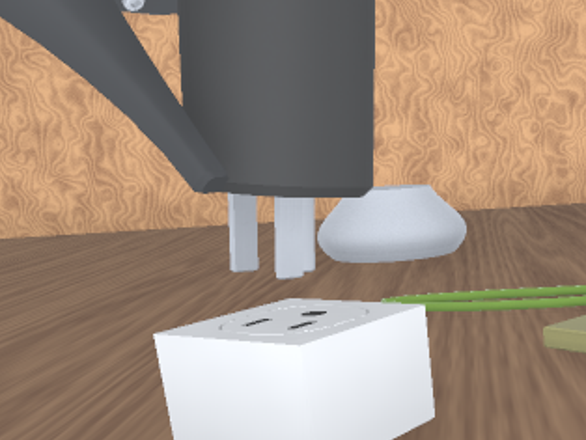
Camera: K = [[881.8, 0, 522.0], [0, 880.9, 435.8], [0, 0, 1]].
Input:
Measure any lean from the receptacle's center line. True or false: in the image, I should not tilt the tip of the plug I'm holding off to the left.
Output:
True
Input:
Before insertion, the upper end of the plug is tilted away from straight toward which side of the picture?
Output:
Right
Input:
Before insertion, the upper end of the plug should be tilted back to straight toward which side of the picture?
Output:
Left
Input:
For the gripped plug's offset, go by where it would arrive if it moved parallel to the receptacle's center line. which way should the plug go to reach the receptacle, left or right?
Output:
right
